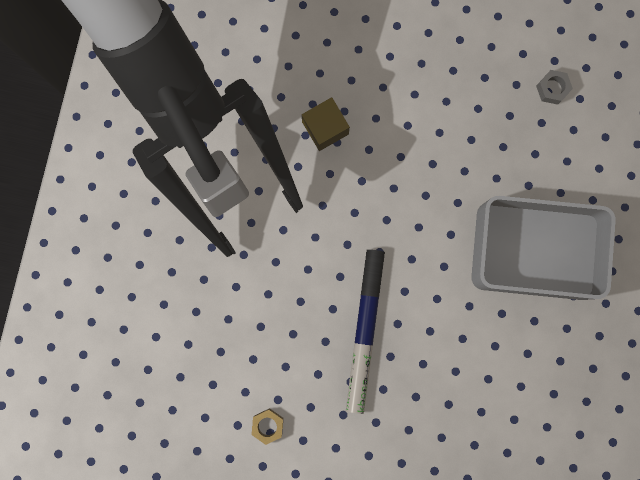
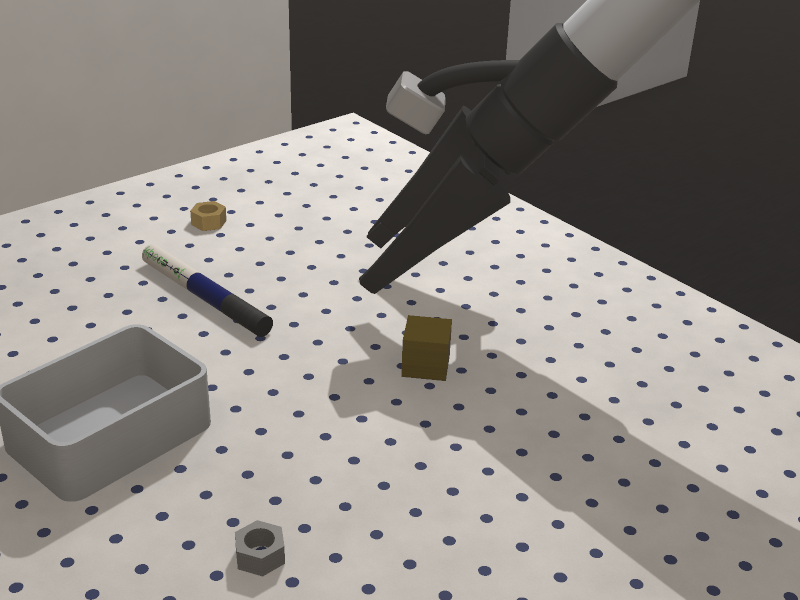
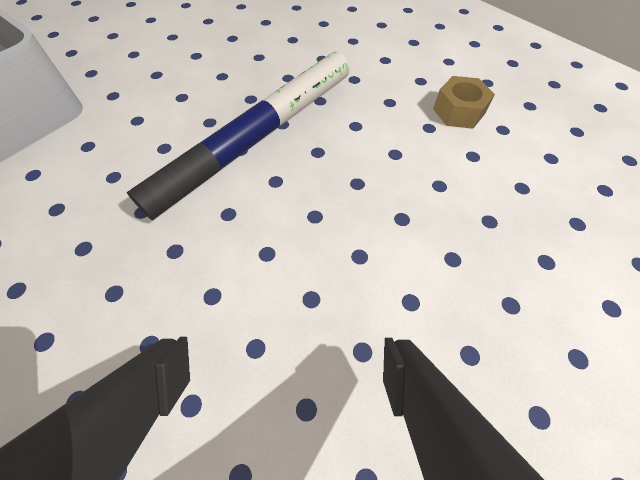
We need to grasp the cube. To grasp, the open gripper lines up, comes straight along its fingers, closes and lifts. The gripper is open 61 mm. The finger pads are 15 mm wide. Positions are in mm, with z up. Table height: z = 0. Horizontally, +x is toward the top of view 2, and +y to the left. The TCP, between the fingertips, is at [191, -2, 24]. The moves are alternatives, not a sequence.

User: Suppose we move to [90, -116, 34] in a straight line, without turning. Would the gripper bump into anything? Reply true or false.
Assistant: true

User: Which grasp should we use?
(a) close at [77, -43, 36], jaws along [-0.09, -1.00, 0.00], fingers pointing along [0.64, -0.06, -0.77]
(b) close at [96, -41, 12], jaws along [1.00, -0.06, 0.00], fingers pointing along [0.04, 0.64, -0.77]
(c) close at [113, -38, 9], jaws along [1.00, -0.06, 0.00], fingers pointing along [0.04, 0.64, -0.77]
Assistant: (b)

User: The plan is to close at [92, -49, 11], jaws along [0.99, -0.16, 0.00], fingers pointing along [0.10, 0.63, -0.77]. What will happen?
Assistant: It's held firmly, and lifts cleanly.

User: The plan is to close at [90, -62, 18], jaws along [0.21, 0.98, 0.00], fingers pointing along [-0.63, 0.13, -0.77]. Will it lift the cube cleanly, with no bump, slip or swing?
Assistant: No.

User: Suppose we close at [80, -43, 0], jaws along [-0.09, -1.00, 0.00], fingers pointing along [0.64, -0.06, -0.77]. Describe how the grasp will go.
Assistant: A finger hits the table on the way in.
